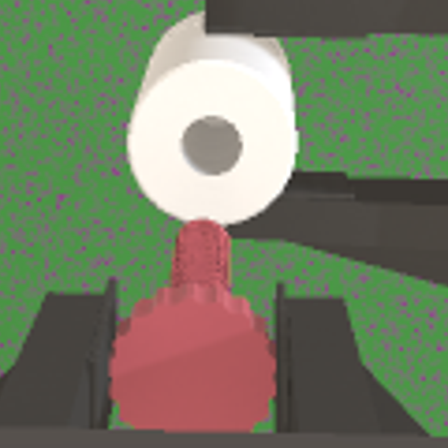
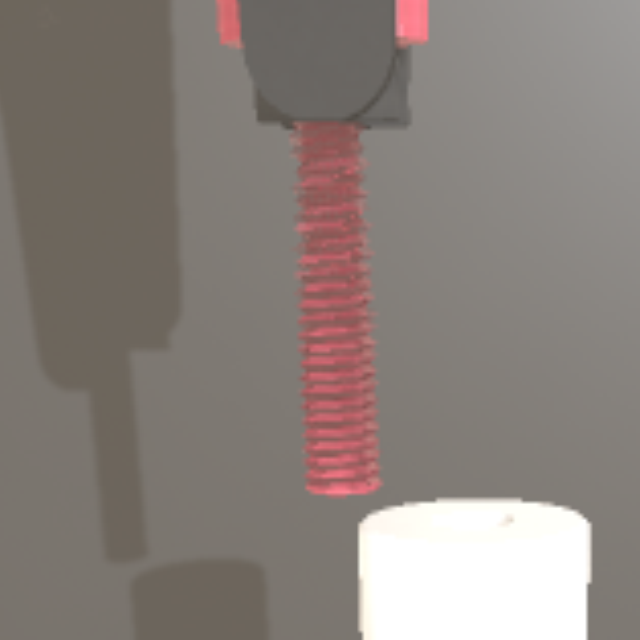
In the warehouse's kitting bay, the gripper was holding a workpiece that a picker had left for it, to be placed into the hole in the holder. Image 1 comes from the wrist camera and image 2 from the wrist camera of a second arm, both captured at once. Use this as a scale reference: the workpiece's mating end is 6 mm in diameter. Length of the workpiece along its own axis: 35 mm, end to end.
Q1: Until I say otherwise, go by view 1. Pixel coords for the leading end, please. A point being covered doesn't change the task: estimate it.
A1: (202, 244)
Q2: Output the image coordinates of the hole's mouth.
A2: (211, 146)
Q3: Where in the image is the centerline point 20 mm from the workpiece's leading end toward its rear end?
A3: (197, 313)
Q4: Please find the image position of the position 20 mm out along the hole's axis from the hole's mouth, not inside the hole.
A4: (205, 202)
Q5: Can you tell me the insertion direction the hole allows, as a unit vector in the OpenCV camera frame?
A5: [0.05, -0.43, 0.90]
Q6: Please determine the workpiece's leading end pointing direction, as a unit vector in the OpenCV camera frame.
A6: [0.03, -0.43, 0.90]
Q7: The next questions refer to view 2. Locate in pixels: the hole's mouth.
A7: (473, 519)
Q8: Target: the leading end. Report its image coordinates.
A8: (343, 488)
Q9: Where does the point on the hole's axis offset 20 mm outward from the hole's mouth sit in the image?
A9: (470, 245)
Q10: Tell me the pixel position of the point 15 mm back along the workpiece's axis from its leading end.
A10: (334, 284)
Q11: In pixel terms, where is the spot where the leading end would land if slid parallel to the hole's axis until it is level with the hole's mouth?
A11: (344, 519)
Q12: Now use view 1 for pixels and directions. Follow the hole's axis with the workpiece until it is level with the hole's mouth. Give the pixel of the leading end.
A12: (203, 236)
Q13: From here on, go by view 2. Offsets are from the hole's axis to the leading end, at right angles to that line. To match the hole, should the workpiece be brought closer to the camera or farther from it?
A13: Closer
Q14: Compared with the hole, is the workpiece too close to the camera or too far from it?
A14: Too far
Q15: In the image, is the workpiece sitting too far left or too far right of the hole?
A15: Left
